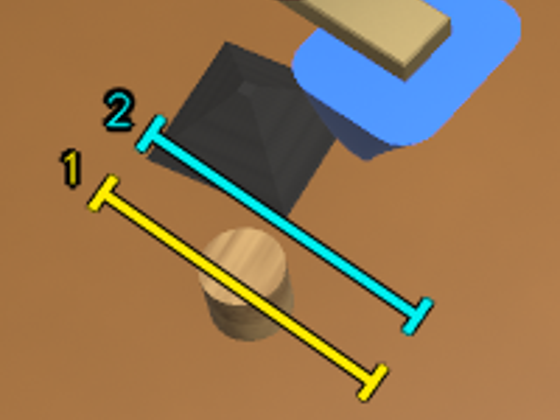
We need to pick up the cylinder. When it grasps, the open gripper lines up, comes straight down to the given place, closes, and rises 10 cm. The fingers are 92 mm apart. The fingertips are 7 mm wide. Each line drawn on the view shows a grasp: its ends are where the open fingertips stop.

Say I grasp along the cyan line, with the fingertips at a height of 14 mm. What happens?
The fingers miss it, and close on air.
